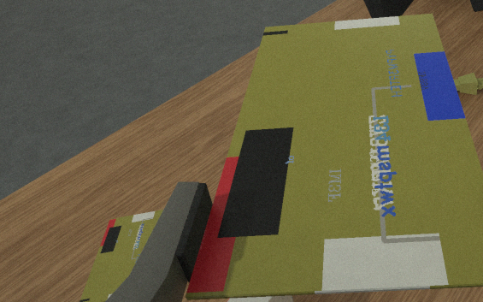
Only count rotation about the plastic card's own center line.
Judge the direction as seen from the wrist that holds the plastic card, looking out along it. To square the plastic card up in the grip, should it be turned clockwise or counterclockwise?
Clockwise
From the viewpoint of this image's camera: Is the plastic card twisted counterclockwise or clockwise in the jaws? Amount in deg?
5.4 deg counterclockwise
